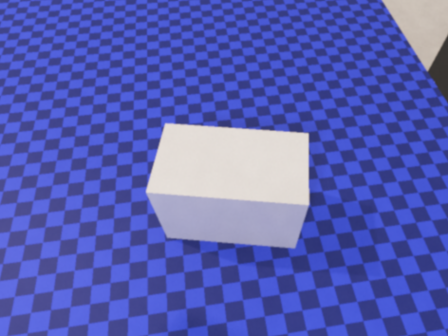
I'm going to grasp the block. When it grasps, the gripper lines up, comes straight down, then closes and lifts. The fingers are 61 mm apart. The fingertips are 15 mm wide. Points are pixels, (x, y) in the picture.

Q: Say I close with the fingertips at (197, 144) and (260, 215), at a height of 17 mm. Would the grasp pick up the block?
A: No.
